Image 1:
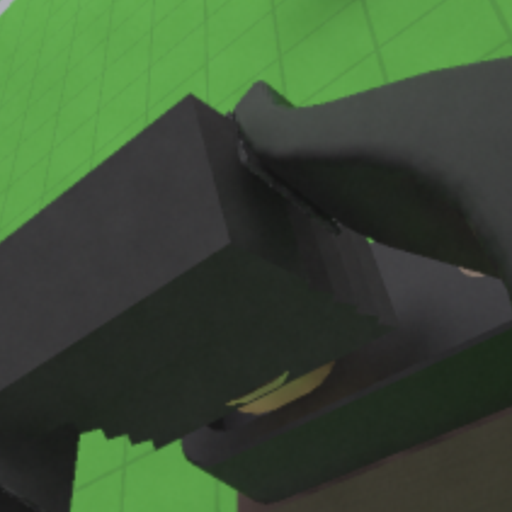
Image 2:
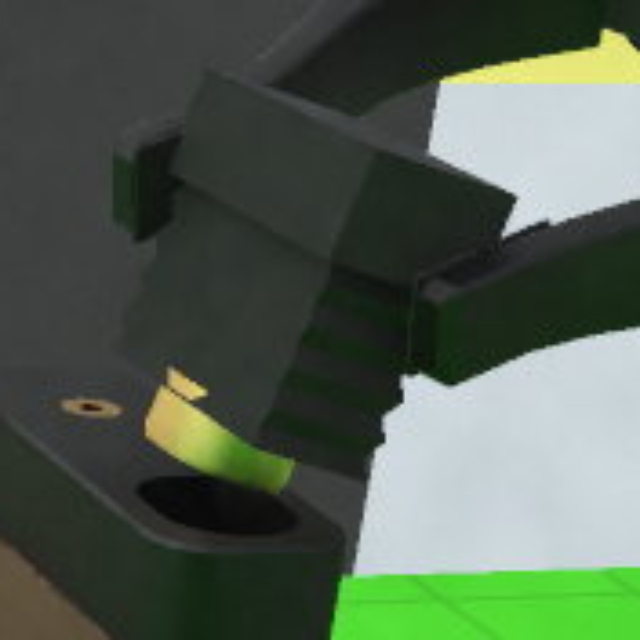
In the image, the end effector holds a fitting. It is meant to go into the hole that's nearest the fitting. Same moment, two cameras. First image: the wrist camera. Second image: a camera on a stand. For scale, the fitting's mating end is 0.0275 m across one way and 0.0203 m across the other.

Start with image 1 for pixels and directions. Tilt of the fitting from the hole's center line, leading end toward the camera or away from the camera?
away
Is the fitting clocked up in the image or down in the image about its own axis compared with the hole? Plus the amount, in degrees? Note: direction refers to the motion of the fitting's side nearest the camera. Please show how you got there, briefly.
Across its leading end, its midline runs from (266, 310) to (292, 400)
Matched to the hole, that would run from (267, 310) to (291, 400)
So it's rolled about 1° up in the image
=> 1° up
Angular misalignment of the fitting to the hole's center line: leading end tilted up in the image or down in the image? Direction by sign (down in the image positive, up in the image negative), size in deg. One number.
-10
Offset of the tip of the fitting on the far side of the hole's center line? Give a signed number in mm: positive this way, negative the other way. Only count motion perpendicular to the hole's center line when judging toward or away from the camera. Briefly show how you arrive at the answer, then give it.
Image 1: leading end at (279, 354), hole at (251, 372)
Image 2: leading end at (210, 461), hole at (217, 505)
Let g be the gap along the axis, d the offset away from image 1's camera, and s the offset downward in image 1
s ≈ -6.2 mm
In image 1 it looks -2.3 mm out along the axis: 0.78 g + 0.63 d + 0.01 s = -2.3
In image 2 it looks 6.7 mm out along the axis: 0.95 g - 0.27 d - 0.13 s = 6.7
Solving: g = 3.8 mm, d = -8.3 mm
=> -8.3
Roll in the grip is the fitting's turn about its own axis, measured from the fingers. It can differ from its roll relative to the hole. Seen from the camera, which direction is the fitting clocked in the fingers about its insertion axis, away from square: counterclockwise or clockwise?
clockwise
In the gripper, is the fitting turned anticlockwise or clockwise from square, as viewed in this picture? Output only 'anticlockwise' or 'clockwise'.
clockwise
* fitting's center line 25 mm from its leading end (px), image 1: (194, 321)
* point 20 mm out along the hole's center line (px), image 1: (182, 324)
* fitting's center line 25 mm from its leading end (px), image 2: (275, 313)
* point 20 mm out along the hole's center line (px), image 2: (236, 381)
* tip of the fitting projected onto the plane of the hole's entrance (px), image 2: (207, 484)
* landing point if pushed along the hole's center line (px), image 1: (291, 363)
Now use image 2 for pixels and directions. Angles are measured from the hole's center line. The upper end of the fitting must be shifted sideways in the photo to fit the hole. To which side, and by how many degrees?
Left, 15°
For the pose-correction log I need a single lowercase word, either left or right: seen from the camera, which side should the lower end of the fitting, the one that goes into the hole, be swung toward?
right
